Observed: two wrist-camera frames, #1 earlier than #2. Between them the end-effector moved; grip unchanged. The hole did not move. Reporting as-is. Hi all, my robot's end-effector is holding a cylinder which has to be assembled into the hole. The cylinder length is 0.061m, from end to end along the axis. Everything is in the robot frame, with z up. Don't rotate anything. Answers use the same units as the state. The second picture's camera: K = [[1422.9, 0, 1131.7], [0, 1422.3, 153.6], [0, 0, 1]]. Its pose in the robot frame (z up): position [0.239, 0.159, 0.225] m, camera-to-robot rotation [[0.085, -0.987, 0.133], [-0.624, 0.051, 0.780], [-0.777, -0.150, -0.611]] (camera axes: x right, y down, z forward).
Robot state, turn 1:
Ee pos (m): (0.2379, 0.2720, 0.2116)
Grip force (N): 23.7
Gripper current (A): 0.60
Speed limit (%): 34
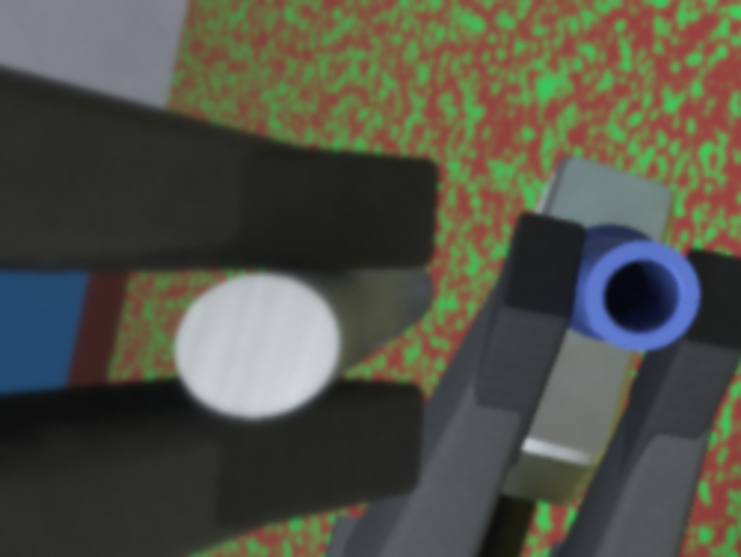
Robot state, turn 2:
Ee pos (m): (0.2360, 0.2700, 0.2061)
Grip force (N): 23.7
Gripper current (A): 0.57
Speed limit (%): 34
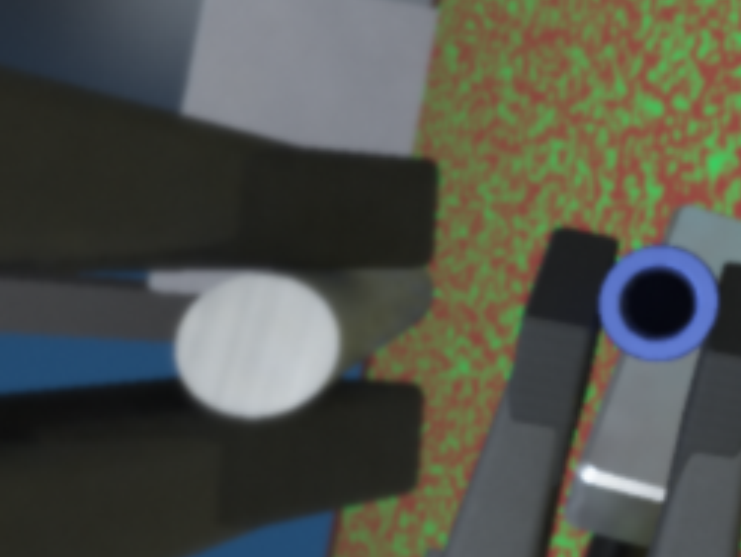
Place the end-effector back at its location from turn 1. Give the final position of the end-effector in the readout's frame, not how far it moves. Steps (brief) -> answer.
Now at (0.2360, 0.2700, 0.2061)
Move by (0.0019, 0.0020, 0.0055)
x: 0.2360 + 0.0019 = 0.2379
y: 0.2700 + 0.0020 = 0.2720
z: 0.2061 + 0.0055 = 0.2116
=> (0.2379, 0.2720, 0.2116)
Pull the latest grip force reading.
23.7 N
